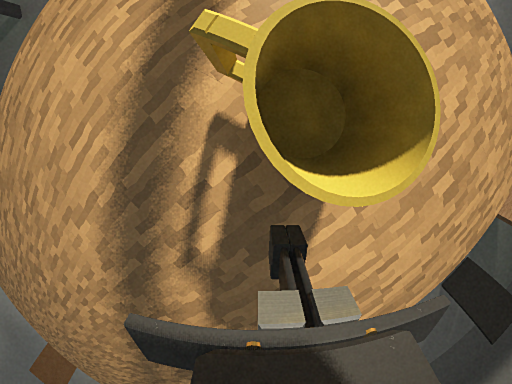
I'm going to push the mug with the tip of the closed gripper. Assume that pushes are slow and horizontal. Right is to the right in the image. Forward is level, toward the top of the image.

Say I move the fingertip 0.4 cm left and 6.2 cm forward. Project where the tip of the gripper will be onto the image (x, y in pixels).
(280, 131)

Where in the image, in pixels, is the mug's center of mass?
(308, 101)

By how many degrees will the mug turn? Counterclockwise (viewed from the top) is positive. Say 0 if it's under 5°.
-12

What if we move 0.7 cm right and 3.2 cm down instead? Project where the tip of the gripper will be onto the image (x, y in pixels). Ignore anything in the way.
(288, 218)

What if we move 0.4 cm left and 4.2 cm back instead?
(273, 292)

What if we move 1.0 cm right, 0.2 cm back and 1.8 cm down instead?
(295, 229)

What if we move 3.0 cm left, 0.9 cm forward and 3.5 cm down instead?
(237, 206)

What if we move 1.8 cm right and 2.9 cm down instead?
(303, 220)

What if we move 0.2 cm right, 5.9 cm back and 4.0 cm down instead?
(276, 274)

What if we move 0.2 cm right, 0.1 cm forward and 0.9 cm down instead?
(285, 232)

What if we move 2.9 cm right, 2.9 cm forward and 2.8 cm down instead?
(322, 182)
